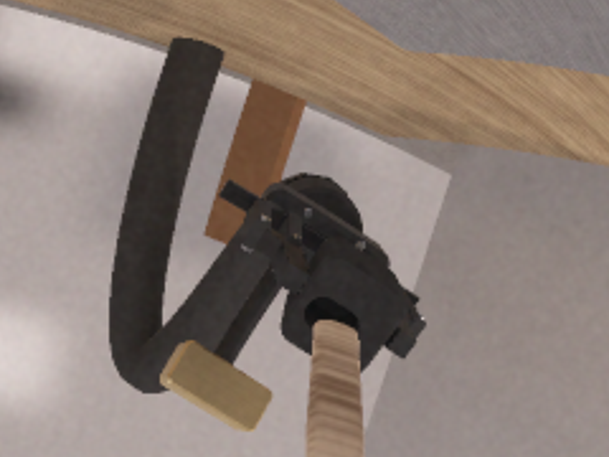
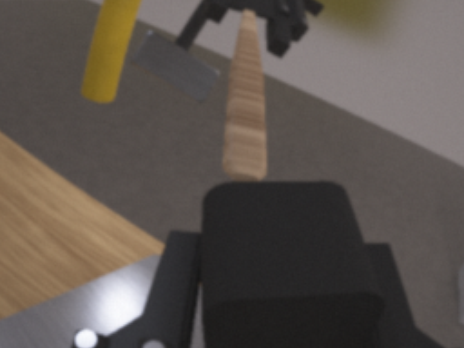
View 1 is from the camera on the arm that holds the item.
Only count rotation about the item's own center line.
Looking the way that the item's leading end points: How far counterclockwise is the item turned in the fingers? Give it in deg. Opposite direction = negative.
-15
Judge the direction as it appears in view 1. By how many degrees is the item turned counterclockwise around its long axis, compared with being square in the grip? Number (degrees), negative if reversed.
-15
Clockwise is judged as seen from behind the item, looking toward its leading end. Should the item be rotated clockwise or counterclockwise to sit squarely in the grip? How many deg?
counterclockwise, 15 deg
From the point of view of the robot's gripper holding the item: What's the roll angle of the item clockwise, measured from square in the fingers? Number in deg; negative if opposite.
15
